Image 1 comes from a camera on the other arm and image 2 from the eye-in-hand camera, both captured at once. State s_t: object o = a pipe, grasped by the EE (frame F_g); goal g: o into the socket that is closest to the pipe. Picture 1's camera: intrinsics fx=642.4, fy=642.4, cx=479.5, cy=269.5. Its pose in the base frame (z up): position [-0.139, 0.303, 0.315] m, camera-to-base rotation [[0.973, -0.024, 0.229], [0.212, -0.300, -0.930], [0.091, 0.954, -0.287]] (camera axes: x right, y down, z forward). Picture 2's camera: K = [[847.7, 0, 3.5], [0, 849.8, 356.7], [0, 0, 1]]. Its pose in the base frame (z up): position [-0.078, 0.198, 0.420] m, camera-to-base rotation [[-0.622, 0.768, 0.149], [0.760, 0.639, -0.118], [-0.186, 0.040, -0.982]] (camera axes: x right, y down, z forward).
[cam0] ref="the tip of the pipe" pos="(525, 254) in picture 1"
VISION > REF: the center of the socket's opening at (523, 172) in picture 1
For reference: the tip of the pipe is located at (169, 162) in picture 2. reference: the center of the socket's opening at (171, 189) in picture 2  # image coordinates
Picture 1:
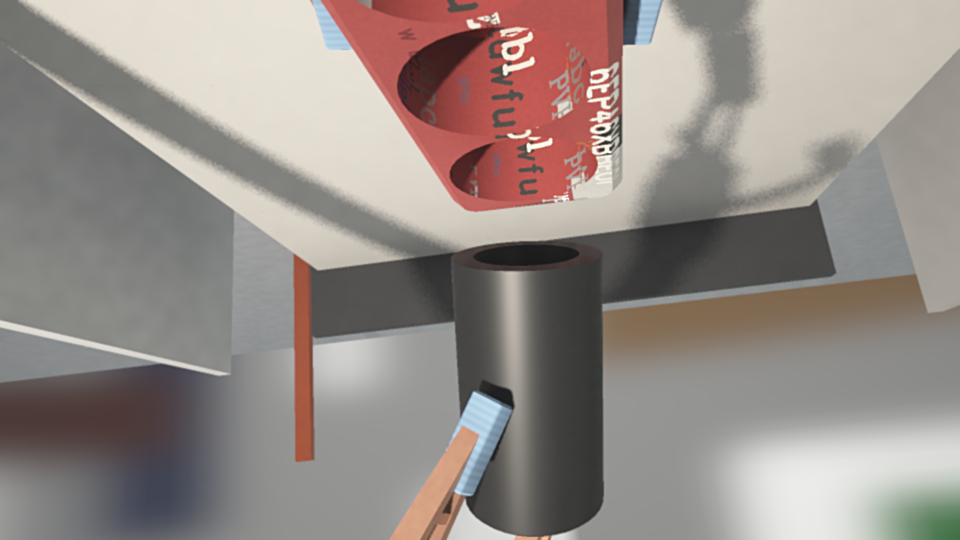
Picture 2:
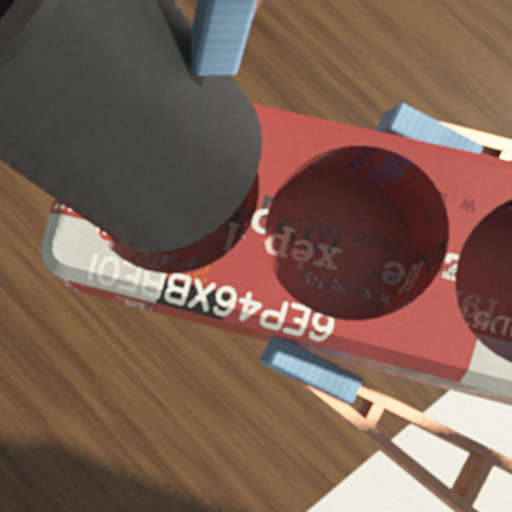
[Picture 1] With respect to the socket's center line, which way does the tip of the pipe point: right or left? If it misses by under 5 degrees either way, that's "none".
none
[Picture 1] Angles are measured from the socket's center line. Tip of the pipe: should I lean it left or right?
Left.
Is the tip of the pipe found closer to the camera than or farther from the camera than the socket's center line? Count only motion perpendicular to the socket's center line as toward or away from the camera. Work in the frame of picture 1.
farther
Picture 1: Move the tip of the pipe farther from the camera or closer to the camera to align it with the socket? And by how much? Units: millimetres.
closer, 1.1 mm
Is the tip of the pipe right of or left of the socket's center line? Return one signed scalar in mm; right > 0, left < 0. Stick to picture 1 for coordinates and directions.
-0.6
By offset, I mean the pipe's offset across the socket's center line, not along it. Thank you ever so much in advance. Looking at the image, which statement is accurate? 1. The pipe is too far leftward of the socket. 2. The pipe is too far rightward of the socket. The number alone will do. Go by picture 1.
1
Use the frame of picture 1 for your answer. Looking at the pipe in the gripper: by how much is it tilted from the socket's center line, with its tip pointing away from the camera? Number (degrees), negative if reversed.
-29.0
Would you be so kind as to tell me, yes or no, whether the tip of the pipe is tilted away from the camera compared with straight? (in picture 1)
No
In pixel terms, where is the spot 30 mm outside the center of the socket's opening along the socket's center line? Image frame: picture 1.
(532, 309)
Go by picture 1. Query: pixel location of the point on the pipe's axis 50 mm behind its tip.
(533, 471)
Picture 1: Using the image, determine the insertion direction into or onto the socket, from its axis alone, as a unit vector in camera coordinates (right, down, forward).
[-0.04, -0.96, 0.28]
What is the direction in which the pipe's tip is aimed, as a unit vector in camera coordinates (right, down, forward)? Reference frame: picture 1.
[-0.05, -0.97, -0.22]
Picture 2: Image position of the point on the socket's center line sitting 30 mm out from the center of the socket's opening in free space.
(177, 150)
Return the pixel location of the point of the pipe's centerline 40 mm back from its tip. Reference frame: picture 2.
(39, 38)
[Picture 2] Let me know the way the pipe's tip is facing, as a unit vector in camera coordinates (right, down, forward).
[0.58, 0.22, 0.79]
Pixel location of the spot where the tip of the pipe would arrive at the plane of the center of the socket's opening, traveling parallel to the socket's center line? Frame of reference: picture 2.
(167, 184)
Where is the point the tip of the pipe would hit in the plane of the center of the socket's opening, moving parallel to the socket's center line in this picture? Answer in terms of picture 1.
(520, 175)
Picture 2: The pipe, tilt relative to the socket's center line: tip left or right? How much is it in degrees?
right, 25.8 degrees
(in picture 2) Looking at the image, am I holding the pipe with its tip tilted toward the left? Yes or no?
No
